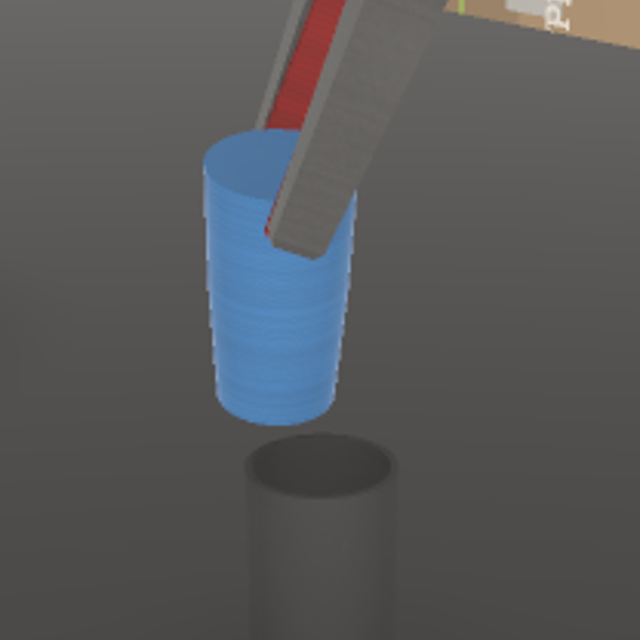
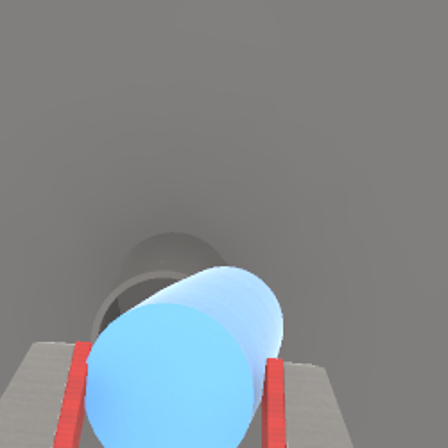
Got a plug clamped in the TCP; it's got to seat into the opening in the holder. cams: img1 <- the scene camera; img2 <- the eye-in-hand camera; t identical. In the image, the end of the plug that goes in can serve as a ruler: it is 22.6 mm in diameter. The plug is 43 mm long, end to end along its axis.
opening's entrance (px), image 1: (321, 465)
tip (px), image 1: (275, 392)
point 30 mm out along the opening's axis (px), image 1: (320, 295)
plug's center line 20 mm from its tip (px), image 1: (278, 290)
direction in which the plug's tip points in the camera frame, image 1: [-0.09, 0.81, 0.58]
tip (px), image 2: (226, 324)
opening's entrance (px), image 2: (163, 343)
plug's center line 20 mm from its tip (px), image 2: (201, 352)
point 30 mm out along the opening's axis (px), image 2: (153, 389)
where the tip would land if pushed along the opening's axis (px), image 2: (226, 313)
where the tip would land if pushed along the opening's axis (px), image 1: (276, 441)
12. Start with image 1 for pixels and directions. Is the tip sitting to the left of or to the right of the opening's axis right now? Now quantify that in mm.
7.4 mm left
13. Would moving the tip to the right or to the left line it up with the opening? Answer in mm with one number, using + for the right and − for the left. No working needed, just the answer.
+7.4
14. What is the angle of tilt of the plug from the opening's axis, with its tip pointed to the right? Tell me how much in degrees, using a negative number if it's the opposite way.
-2
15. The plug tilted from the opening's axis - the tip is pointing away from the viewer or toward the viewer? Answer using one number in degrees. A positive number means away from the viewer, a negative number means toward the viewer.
+11
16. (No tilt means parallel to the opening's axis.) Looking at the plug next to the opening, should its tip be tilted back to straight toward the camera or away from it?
Its tip should be tilted back toward the camera.
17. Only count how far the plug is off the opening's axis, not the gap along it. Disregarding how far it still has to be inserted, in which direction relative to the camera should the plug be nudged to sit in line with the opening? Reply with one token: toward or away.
toward
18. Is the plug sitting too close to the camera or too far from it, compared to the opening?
Too far
